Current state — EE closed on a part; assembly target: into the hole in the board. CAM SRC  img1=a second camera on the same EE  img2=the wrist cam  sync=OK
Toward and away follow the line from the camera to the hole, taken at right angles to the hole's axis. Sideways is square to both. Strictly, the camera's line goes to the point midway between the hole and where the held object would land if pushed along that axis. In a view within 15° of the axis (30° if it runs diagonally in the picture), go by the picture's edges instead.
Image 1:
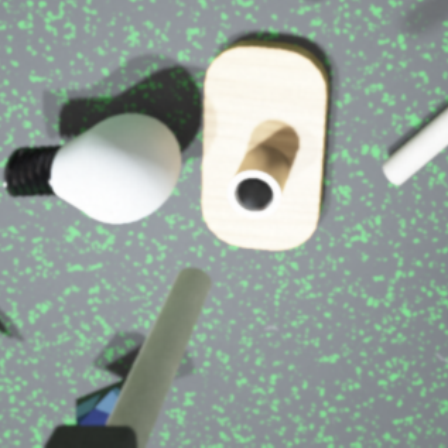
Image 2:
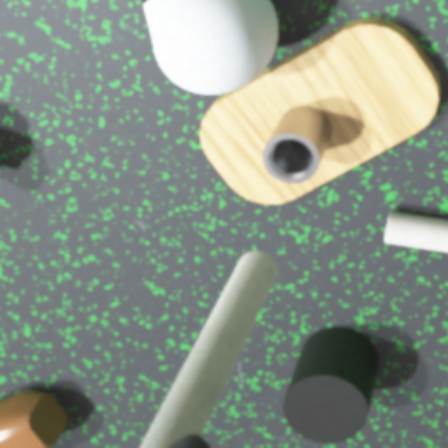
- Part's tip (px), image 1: (193, 282)
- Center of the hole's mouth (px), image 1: (254, 194)
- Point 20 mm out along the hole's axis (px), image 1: (229, 251)
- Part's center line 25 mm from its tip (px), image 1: (138, 405)
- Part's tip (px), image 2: (259, 267)
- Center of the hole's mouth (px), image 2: (291, 158)
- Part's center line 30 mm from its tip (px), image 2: (175, 432)
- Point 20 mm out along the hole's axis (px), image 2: (261, 220)
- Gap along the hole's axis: 38.7 mm
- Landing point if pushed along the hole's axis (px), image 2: (317, 137)
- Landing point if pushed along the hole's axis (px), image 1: (249, 164)
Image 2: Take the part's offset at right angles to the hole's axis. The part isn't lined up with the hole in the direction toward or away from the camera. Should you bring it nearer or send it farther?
Farther
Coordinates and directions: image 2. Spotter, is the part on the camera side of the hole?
Yes
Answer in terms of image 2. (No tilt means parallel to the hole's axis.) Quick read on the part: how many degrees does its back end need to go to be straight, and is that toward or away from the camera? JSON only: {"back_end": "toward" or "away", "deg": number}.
{"back_end": "toward", "deg": 3.3}
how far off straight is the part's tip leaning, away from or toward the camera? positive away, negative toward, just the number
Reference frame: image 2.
-3.3°
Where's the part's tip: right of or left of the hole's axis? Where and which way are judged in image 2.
Right
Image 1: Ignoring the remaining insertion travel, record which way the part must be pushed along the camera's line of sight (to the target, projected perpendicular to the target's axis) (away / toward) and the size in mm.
Away, 7.2 mm
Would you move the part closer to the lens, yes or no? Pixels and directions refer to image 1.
No
